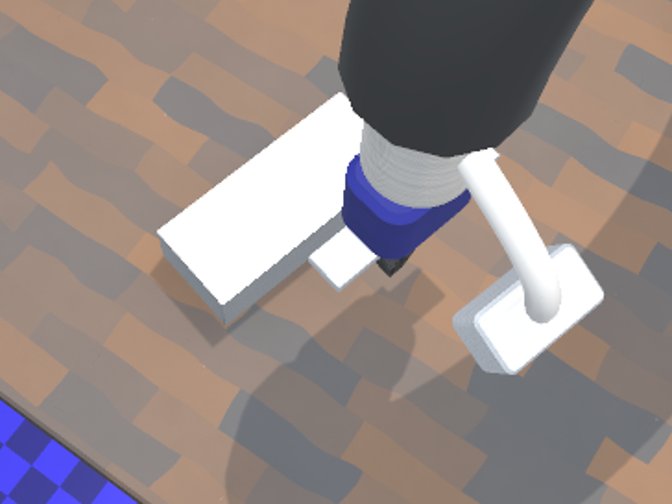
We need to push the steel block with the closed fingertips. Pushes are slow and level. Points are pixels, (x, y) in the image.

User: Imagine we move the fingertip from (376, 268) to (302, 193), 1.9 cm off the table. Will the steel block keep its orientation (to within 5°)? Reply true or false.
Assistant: false
